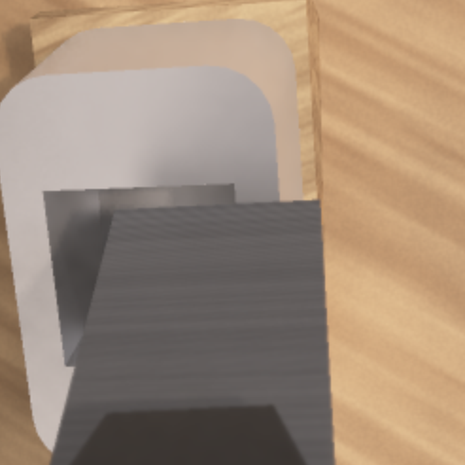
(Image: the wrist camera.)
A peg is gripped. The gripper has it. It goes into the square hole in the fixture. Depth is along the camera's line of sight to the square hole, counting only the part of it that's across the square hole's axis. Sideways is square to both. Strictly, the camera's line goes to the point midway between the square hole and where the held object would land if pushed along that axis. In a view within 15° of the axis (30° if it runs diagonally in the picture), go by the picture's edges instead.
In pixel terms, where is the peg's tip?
[223, 295]

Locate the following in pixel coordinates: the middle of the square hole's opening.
[146, 278]

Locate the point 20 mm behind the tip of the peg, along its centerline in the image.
[217, 361]

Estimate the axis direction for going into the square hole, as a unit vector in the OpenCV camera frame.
[0.21, -0.36, 0.91]

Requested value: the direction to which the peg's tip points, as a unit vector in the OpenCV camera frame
[0.12, -0.46, 0.88]

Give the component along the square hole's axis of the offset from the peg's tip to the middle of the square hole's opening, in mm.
8.6

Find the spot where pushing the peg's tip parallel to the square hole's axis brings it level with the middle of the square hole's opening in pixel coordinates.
[230, 274]

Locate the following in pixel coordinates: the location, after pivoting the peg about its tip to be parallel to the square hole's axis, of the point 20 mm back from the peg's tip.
[204, 348]

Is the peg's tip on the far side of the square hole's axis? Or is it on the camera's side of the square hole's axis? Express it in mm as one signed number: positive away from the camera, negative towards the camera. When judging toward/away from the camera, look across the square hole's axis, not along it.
-6.4

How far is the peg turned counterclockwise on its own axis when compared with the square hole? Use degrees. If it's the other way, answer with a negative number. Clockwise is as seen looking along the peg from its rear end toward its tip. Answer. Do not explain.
-1

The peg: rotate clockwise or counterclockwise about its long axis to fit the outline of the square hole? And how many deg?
1° counterclockwise

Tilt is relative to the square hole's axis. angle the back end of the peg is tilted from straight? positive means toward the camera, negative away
-3°

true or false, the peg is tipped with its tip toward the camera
true

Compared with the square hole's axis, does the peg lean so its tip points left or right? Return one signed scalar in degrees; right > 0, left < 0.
-7
